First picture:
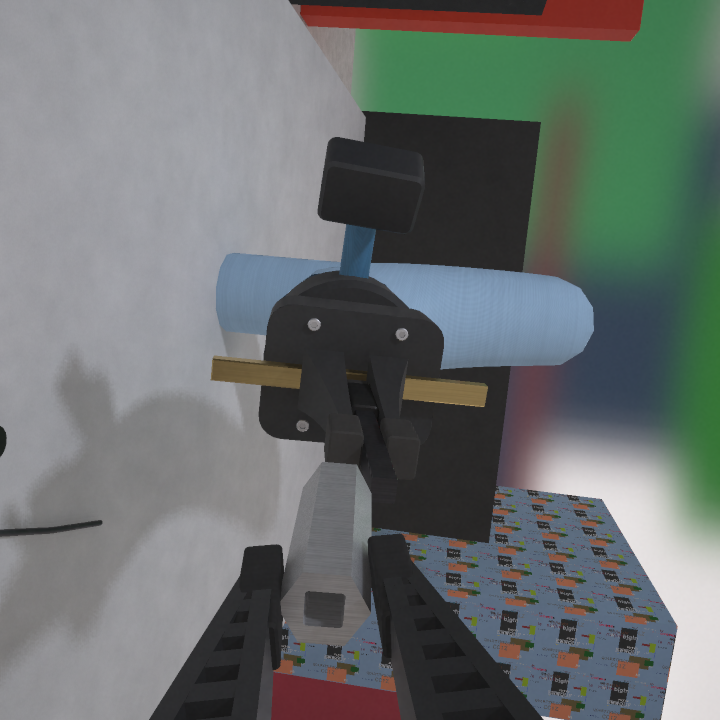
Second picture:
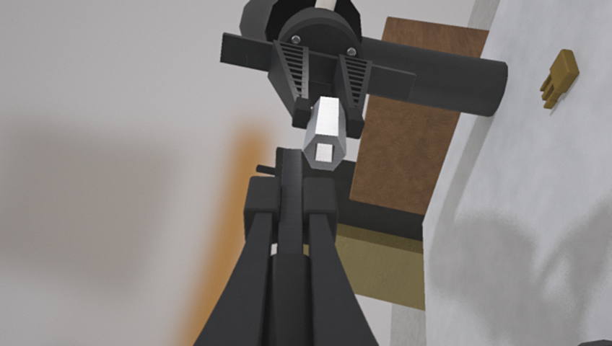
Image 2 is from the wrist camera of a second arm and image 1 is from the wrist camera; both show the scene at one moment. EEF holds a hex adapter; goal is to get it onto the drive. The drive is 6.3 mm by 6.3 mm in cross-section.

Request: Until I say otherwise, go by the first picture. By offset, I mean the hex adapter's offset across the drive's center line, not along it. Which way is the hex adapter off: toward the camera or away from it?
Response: Toward the camera, 3.9 mm.
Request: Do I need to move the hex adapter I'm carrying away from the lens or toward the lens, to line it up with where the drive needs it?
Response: I need to move it away from the lens.
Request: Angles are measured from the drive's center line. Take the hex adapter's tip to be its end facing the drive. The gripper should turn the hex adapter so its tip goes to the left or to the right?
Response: So the tip goes to the left.
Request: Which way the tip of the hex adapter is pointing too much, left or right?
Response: It points too much to the right.
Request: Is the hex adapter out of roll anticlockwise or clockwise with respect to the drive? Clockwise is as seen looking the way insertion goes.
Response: anticlockwise
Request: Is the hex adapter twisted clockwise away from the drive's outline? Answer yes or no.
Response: No
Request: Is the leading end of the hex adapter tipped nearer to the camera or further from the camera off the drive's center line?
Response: nearer
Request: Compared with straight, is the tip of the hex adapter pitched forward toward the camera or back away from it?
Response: The tip is pitched forward toward the camera.
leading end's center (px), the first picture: (337, 489)
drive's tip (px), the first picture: (383, 490)
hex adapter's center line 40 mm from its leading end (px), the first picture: (325, 599)
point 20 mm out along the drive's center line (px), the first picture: (395, 531)
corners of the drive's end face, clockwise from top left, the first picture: (372, 477), (398, 479), (394, 503), (368, 501)
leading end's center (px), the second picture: (324, 152)
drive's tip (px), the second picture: (292, 156)
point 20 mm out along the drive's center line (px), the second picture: (293, 131)
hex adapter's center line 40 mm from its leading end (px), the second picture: (327, 114)
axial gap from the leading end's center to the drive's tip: 2.6 mm
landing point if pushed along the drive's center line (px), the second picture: (324, 156)
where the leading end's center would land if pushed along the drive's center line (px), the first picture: (336, 485)
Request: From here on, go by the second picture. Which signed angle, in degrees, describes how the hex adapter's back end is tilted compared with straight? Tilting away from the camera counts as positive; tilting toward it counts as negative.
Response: +4°
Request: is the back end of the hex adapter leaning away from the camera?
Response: yes
